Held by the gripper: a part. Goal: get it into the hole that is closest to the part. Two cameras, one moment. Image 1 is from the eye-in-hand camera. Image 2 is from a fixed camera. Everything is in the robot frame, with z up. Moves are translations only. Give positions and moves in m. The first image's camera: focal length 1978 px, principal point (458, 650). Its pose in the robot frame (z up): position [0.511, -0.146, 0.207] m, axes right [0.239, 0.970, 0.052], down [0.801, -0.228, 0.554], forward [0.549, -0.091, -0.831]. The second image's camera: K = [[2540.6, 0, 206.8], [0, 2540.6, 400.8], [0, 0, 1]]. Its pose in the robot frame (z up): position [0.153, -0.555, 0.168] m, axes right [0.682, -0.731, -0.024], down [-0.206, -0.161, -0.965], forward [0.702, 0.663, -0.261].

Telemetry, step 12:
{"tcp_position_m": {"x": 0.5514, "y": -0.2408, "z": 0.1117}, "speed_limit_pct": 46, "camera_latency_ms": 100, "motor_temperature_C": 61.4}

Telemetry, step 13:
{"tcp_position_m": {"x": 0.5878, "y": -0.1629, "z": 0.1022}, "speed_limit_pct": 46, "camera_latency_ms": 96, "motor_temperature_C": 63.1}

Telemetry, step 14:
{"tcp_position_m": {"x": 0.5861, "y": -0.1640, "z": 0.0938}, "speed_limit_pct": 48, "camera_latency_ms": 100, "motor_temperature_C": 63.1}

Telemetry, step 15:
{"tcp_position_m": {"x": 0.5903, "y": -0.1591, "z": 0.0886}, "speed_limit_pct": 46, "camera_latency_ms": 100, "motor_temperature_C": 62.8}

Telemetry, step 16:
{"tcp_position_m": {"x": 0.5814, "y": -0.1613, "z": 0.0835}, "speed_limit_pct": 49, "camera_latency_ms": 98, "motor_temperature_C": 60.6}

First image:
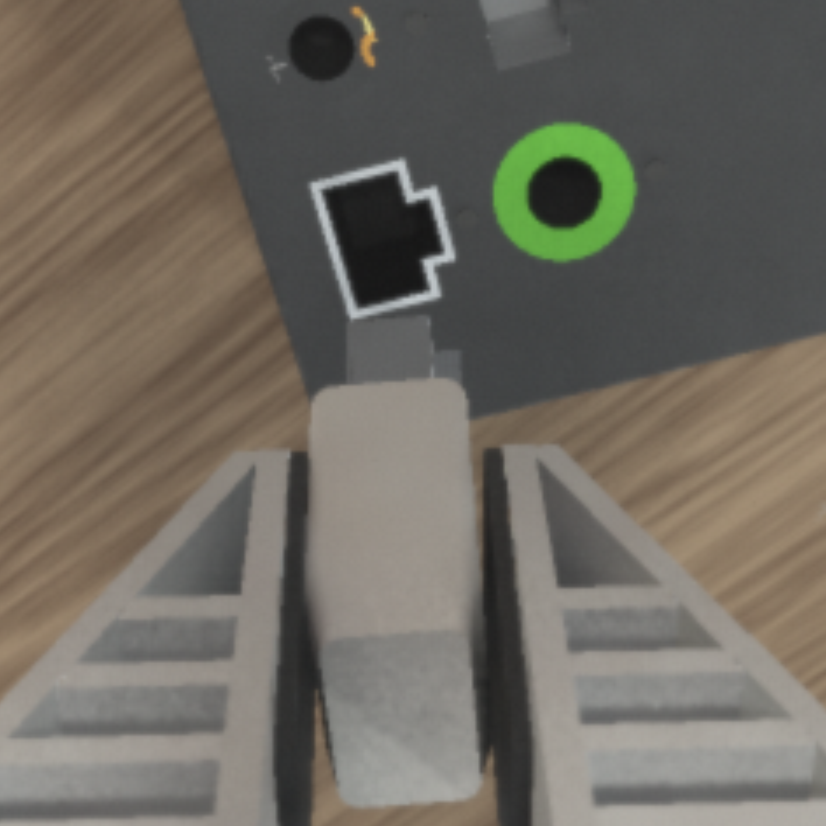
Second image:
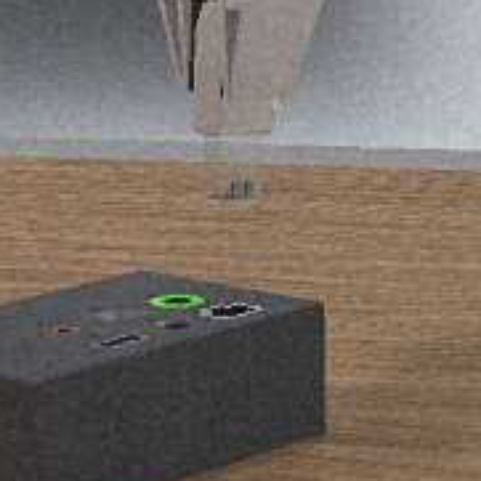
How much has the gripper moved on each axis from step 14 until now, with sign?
{"x": -0.0047, "y": 0.0027, "z": -0.0103}
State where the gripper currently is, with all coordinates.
{"x": 0.5814, "y": -0.1613, "z": 0.0835}
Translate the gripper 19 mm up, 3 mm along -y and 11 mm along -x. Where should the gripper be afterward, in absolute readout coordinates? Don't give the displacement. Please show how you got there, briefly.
Now at {"x": 0.5814, "y": -0.1613, "z": 0.0835}
Move by {"x": -0.0110, "y": -0.0030, "z": 0.0190}
x: 0.5814 - 0.0110 = 0.5704
y: -0.1613 - 0.0030 = -0.1643
z: 0.0835 + 0.0190 = 0.1025
=> {"x": 0.5704, "y": -0.1643, "z": 0.1025}
